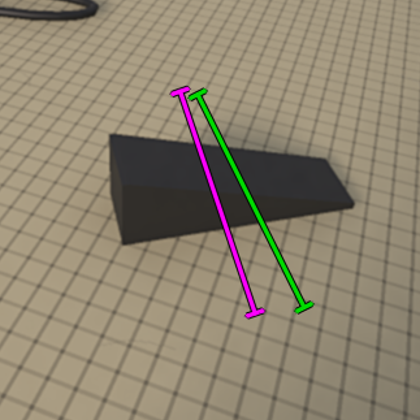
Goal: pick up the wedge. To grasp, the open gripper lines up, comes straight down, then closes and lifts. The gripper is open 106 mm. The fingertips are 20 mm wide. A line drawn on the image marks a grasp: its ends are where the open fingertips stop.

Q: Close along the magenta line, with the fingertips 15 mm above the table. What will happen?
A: It's held firmly, and lifts cleanly.
